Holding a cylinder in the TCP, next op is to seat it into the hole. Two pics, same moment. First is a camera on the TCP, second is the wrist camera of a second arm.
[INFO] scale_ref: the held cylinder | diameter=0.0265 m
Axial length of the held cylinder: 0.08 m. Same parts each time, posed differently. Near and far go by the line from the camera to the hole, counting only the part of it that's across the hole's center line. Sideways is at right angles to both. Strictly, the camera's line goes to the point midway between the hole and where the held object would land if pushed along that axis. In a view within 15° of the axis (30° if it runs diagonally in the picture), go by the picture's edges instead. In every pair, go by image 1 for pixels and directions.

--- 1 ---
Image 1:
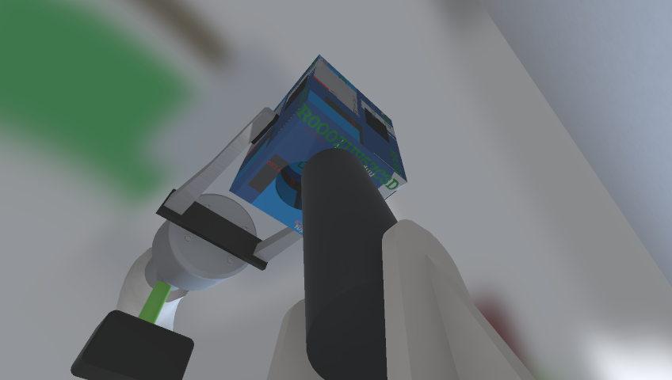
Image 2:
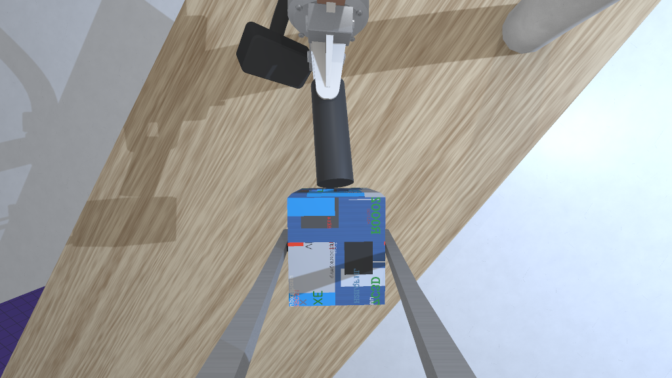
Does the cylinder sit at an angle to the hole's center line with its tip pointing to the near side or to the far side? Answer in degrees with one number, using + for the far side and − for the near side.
16
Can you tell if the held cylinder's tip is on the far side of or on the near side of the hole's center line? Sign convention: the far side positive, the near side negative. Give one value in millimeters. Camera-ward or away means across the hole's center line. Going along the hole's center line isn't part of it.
-8.7
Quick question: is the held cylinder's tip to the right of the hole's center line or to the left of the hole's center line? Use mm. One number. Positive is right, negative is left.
11.2
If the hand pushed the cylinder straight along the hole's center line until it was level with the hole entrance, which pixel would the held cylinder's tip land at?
(334, 174)

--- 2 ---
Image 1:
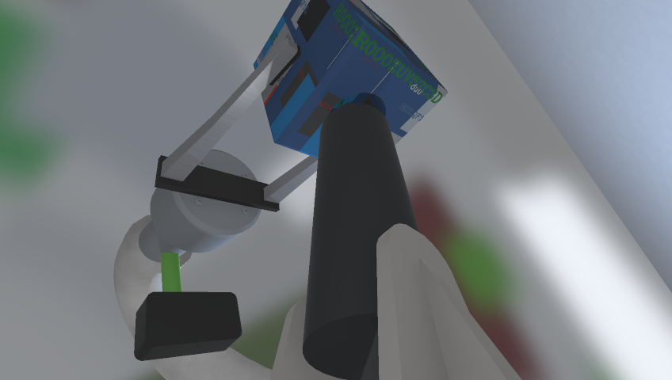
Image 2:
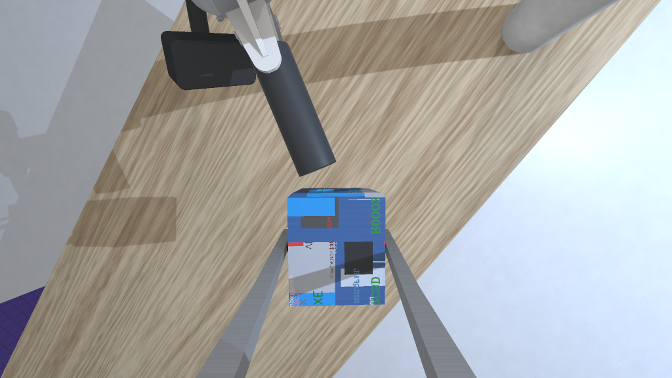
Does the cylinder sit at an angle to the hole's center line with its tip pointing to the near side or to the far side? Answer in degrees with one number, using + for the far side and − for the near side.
20
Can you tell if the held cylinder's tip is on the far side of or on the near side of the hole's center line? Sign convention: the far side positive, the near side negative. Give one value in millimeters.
-6.7
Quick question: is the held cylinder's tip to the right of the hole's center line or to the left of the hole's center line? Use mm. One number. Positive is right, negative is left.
-3.3
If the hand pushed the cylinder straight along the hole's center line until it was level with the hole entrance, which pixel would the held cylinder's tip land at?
(343, 113)

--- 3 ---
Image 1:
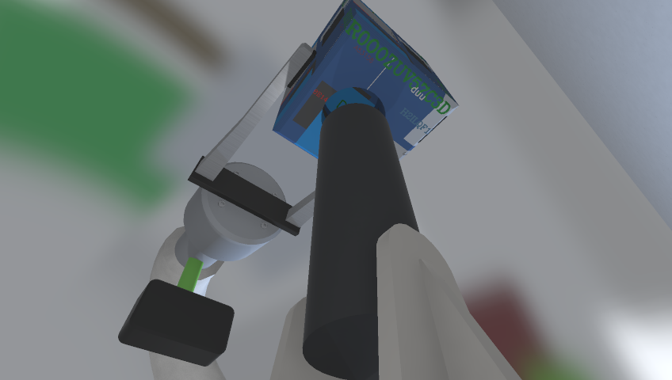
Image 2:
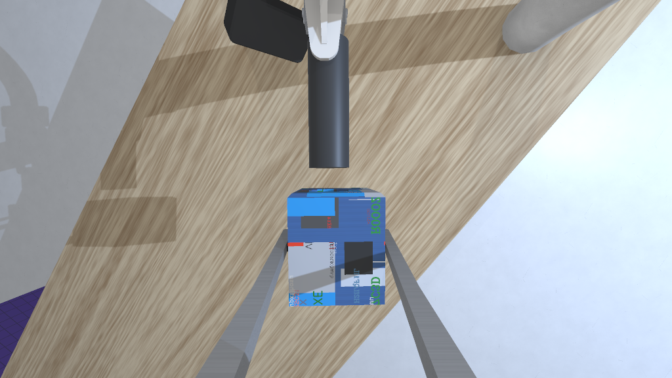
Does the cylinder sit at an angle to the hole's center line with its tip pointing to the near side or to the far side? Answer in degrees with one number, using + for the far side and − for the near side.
0
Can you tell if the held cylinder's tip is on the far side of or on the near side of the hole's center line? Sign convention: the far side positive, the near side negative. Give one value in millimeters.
0.0
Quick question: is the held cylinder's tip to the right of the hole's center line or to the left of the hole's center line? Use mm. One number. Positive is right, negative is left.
0.0
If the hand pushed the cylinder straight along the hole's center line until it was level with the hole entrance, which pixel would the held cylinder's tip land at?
(353, 118)

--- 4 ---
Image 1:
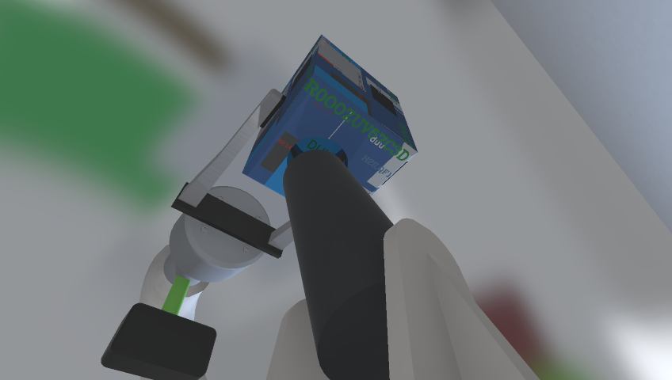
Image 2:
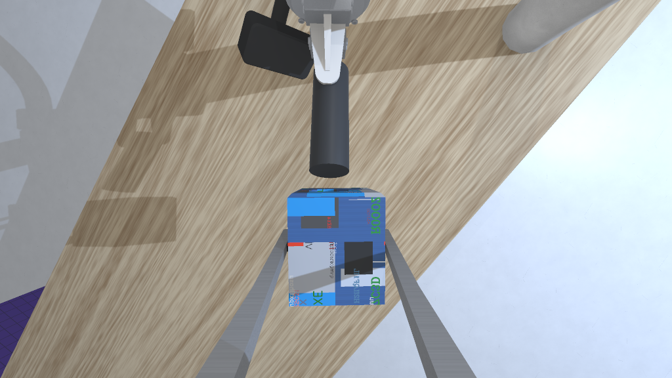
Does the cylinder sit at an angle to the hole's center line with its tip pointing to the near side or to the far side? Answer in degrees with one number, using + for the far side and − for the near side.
17
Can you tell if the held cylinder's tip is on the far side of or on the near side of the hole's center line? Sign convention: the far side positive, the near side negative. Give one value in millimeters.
0.0
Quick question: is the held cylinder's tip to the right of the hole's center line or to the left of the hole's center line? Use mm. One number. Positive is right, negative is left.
0.0
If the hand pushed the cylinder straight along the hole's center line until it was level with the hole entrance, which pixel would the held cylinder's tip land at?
(317, 164)
